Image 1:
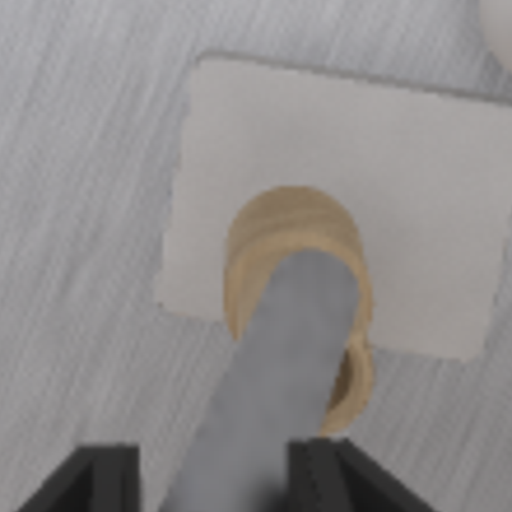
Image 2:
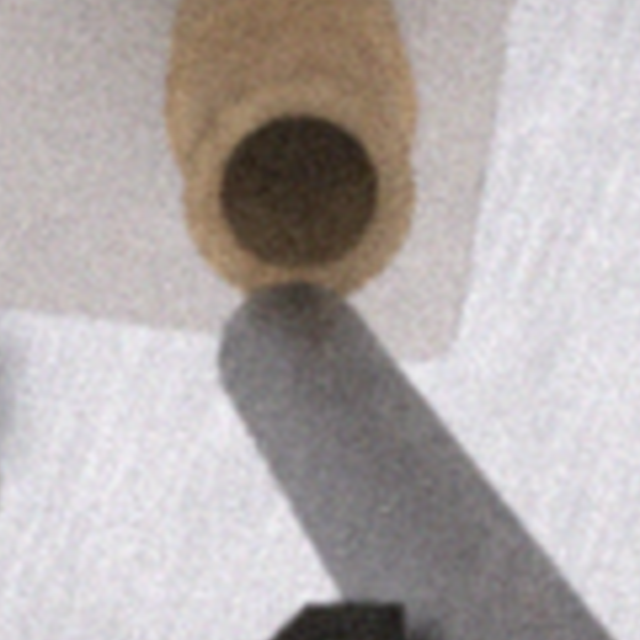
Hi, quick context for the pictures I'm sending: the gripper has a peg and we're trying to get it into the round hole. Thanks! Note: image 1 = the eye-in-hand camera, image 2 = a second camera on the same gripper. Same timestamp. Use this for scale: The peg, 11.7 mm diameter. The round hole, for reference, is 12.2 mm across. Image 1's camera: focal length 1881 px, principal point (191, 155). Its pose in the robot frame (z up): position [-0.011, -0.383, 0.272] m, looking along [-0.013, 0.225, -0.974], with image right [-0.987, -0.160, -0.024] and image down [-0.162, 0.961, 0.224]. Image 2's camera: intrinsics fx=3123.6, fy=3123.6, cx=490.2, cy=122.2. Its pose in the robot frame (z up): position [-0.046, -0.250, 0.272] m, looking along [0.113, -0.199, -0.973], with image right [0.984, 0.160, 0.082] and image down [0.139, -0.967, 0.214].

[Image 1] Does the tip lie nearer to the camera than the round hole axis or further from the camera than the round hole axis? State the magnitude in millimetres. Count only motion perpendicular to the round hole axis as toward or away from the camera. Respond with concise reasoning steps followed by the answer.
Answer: Image 1: tip at (313, 294), round hole at (306, 375)
Image 2: tip at (293, 355), round hole at (299, 196)
Let g be the gap along the axis, d the offset away from image 1's camera, and s the offset to the right in image 1
s ≈ 2.1 mm
In image 1 it looks -10.1 mm out along the axis: 0.34 g + 0.94 d - 0.01 s = -10.1
In image 2 it looks 11.9 mm out along the axis: 0.24 g - 0.97 d + 0.05 s = 11.9
Solving: g = 2.4 mm, d = -11.6 mm
Final answer: nearer, 11.6 mm
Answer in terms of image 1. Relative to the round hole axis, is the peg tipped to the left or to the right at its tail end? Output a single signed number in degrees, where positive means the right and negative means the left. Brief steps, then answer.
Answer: Tip at (313, 294)
50 mm back along its center line: (253, 446)
If it were straight, that would be at (333, 442)
The difference has a component of 79.3 px to the left
At about 10.02 px/mm, that's 79.3 / 10.02 = 7.9 mm
Its tail end leans asin(7.9 / 50) = 9° that way, so its tip points to the right
Final answer: -9
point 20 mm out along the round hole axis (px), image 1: (312, 433)
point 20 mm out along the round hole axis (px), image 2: (305, 265)
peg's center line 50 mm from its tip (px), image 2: (441, 576)
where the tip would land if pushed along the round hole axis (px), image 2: (292, 346)
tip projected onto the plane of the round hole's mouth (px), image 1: (312, 288)
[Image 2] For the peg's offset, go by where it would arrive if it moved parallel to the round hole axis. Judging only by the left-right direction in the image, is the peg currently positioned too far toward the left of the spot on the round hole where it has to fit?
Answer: Yes
